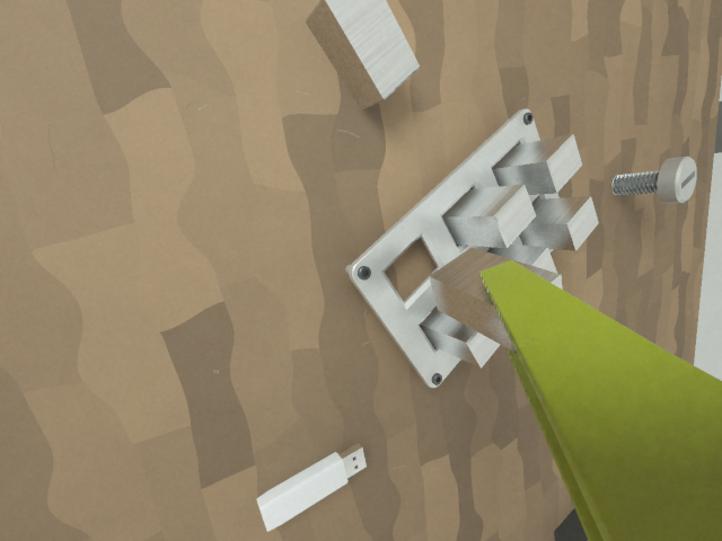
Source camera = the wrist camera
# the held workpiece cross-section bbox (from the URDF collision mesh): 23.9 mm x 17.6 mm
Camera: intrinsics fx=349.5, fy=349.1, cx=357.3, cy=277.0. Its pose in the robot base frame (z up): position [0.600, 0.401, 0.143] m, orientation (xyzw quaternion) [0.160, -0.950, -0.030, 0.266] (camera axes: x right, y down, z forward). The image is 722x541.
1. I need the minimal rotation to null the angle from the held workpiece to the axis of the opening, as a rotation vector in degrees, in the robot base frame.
[9, 4, 0]
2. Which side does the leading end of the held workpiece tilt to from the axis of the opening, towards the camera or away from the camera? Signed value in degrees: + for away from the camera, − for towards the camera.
-3
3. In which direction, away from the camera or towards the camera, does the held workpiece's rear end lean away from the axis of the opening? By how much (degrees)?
Away, 3 degrees
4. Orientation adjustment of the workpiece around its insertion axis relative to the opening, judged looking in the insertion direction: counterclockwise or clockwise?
counterclockwise
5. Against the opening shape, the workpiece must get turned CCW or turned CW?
CCW
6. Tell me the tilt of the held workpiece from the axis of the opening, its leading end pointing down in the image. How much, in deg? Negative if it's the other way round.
-9
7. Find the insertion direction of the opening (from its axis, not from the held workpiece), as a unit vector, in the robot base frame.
[0.00, 0.00, -1.00]
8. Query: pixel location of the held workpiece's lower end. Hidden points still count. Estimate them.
[453, 278]
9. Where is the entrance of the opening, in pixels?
[415, 270]
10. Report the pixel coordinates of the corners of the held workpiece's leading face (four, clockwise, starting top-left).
[429, 276], [469, 249], [475, 280], [437, 307]
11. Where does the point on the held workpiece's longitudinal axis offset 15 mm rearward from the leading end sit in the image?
[481, 290]
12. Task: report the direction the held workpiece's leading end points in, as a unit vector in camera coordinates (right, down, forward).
[-0.50, -0.30, 0.81]
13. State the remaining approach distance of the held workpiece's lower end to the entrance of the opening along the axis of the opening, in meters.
0.0246 m
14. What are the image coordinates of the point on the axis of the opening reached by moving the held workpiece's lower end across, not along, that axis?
[452, 277]
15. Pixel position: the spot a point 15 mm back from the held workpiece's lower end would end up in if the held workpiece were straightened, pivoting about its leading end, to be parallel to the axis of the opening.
[481, 283]
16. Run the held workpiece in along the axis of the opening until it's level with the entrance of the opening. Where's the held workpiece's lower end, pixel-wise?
[415, 270]
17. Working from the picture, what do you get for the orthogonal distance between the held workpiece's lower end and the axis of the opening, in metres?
0.0005 m
